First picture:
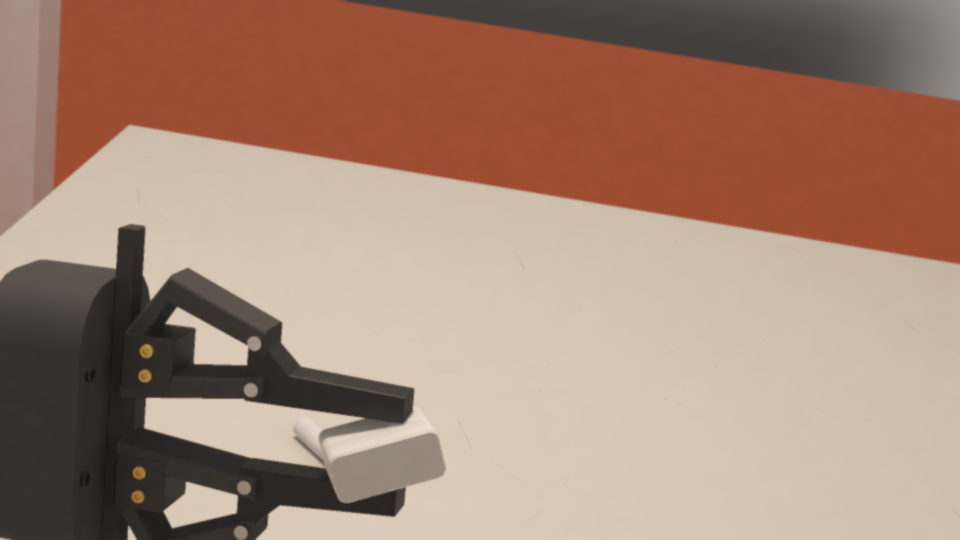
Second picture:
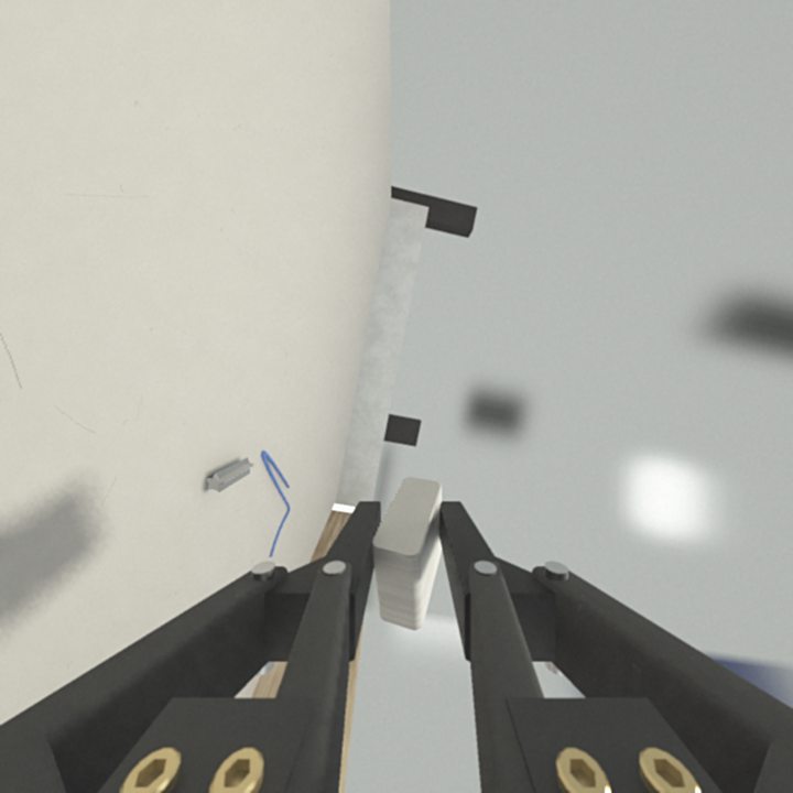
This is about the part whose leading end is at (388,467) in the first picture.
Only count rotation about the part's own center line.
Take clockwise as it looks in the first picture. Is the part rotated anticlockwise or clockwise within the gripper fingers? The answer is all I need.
Anticlockwise
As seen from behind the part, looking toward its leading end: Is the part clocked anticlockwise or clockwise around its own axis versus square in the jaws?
Clockwise
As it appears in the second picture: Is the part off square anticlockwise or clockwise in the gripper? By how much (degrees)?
Clockwise, 18°
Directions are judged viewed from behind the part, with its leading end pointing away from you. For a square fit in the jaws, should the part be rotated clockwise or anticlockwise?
Anticlockwise
